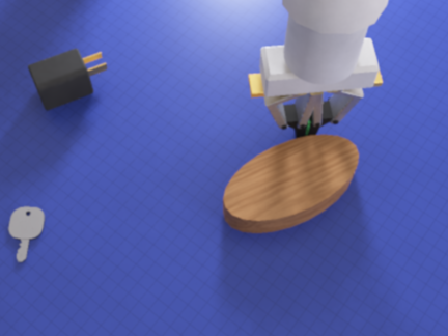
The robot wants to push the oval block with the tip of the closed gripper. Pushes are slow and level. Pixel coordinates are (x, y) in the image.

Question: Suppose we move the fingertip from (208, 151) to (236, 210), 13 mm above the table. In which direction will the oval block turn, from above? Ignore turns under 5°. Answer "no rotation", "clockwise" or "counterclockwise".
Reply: counterclockwise
